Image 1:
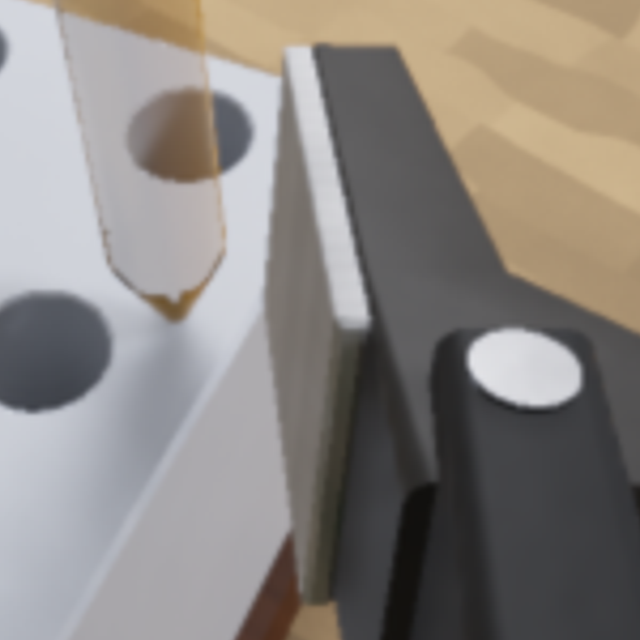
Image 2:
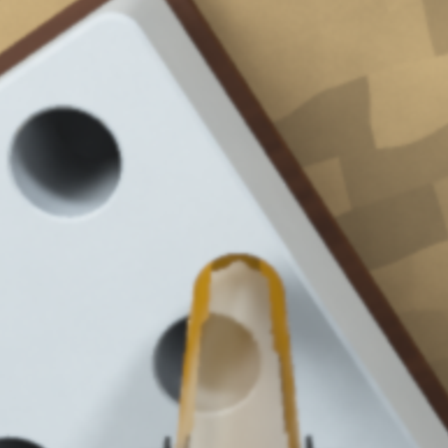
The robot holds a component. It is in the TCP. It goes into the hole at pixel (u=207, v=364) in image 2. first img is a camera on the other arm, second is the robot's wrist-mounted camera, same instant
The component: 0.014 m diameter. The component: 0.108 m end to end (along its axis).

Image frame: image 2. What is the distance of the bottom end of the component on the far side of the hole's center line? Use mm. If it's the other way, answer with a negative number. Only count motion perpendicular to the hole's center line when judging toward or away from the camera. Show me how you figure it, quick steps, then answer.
Image 2: tip at (238,272), hole at (207,364)
Image 1: tip at (176,311), hole at (39,349)
Let g be the gap along the axis, d the offset away from image 2's camera, and s the offset to the right in image 2
s ≈ 4.4 mm
In image 2 it looks -14.8 mm out along the axis: 0.34 g + 0.94 d - 0.03 s = -14.8
In image 1 it looks 0.8 mm out along the axis: 0.6 g - 0.19 d - 0.78 s = 0.8
Solving: g = 1.9 mm, d = -16.3 mm
=> -16.3

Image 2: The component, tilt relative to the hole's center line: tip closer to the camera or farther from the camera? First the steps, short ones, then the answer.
Tip at (238,272)
50 mm back along its center line: (238,397)
If it were straight, that would be at (239,384)
The difference has a component of 13.0 px farther from the camera
At about 7.73 px/mm, that's 13.0 / 7.73 = 1.7 mm
Its rear end leans asin(1.7 / 50) = 2° that way, so its tip points closer to the camera
=> closer

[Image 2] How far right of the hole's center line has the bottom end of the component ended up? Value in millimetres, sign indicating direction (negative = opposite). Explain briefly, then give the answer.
Tip at (238,272), hole at (207,364)
Gap along the axis ≈ 1.8 mm
Pushed straight in, it lands at (238,268)
Its miss has a component of 27.4 px right
Scale that way ≈ 6.25 px/mm
Offset = 27.4 / 6.25 = 4.4 mm
=> 4.4
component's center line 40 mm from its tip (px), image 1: (138,75)
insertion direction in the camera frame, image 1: [0.09, 0.71, 0.70]
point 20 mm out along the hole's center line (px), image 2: (205,410)
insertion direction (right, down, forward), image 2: [-0.01, -0.33, 0.94]
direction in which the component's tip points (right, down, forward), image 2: [-0.01, -0.36, 0.93]
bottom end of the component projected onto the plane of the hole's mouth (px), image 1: (176,320)

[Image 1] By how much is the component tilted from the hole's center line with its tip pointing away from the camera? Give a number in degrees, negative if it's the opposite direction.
1

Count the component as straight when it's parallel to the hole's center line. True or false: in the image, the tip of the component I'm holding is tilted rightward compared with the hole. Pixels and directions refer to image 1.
True

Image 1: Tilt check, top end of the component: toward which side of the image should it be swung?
Right
